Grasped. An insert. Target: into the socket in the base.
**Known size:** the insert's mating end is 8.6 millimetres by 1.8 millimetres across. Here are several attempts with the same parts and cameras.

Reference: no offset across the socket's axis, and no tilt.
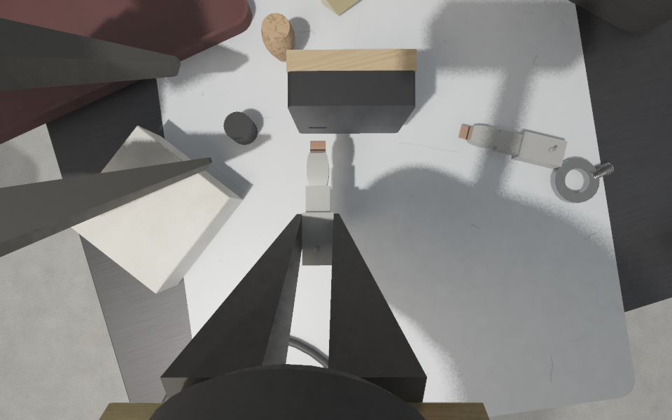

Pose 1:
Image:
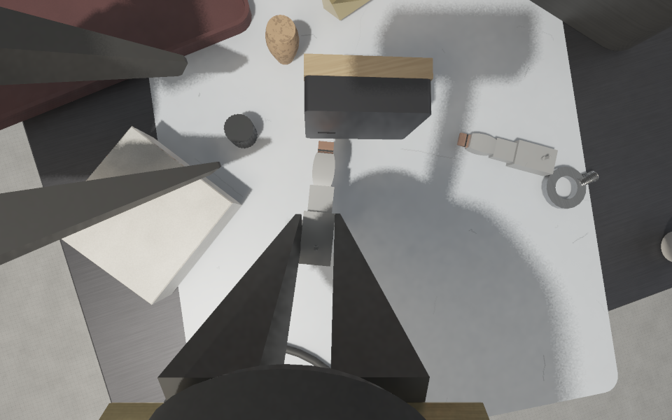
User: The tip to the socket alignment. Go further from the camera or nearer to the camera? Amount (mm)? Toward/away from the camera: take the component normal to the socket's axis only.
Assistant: nearer, 3.3 mm

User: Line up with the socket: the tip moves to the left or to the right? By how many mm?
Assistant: right, 0.2 mm

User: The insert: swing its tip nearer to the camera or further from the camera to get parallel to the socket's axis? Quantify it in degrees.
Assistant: nearer, 1°

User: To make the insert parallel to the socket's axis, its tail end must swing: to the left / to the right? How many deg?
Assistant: right, 6°
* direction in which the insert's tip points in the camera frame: [0.09, -1.00, 0.04]

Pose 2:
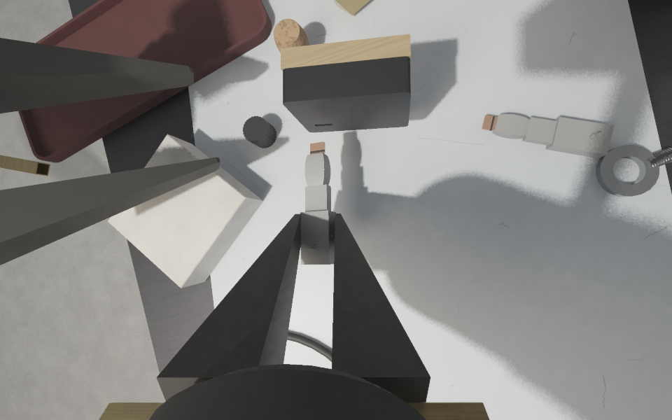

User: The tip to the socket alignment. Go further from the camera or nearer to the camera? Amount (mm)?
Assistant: nearer, 4.5 mm

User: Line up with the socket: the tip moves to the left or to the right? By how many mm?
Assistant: right, 3.6 mm

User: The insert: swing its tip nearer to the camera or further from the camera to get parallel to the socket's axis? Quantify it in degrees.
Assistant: nearer, 4°

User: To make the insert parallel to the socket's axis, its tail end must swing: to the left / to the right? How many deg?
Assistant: 0°
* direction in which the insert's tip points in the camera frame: [-0.02, -0.99, 0.11]

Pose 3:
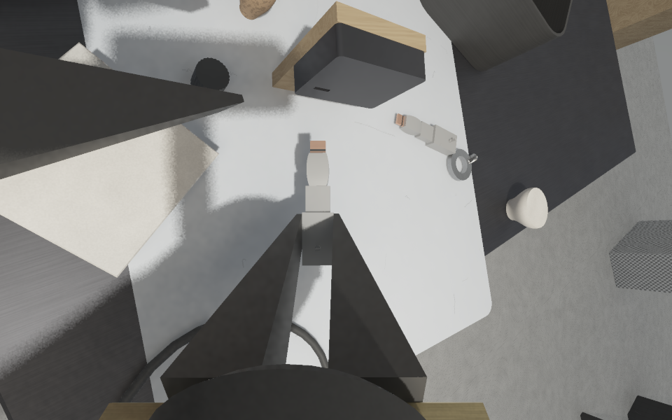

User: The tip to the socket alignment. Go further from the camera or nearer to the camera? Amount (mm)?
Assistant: further, 1.9 mm

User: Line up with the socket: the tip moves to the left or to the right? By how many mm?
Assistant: right, 3.6 mm

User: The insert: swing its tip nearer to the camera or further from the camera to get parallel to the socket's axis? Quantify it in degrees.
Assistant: further, 2°

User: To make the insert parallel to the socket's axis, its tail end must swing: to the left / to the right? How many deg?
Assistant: right, 3°
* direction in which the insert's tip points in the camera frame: [0.00, -1.00, 0.02]

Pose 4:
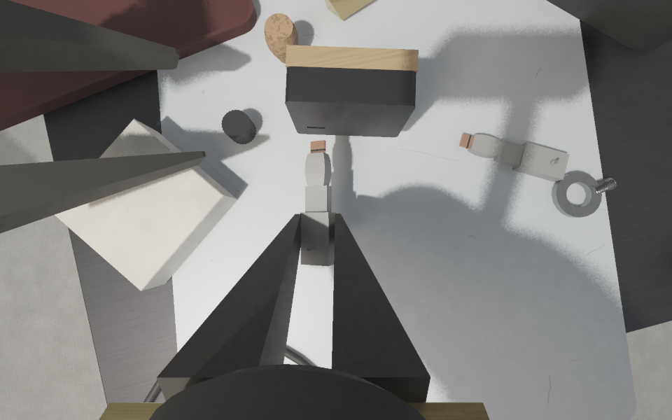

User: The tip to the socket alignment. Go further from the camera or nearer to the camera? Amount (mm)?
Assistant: nearer, 3.2 mm

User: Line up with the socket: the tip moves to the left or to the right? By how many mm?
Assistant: left, 1.4 mm

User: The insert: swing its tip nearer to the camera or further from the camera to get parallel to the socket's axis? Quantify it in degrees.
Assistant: further, 2°

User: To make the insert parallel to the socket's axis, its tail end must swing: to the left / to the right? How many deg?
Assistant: left, 3°
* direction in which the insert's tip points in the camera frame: [0.00, -1.00, 0.02]

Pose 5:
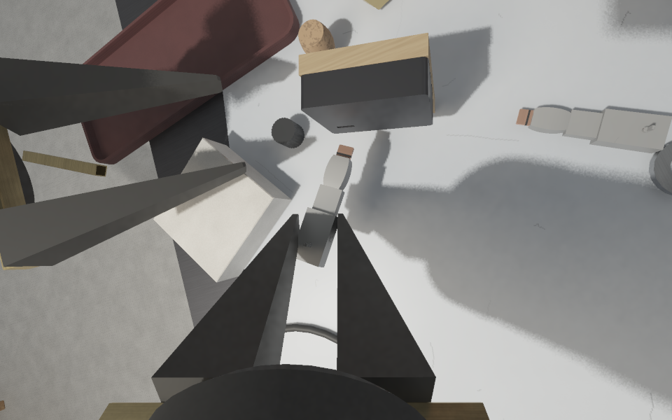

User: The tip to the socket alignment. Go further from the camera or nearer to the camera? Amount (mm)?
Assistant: nearer, 2.2 mm

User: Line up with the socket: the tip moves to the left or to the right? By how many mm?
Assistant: left, 0.6 mm

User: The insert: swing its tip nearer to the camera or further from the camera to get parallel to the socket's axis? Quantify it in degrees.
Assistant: nearer, 4°

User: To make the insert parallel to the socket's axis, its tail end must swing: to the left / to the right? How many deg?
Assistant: right, 19°
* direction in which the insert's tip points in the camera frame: [0.32, -0.94, 0.08]

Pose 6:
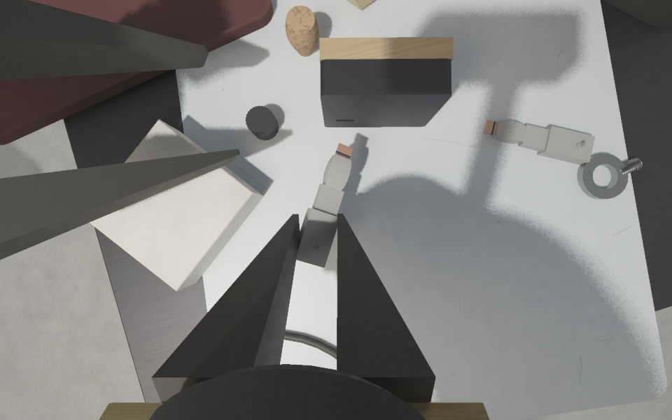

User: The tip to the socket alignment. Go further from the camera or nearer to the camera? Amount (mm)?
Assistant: nearer, 6.4 mm

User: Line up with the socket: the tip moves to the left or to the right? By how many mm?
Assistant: left, 0.2 mm

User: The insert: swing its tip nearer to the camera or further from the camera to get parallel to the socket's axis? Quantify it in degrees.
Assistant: nearer, 2°

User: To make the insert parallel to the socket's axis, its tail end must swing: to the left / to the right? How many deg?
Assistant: right, 18°
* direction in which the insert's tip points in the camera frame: [0.31, -0.95, 0.06]
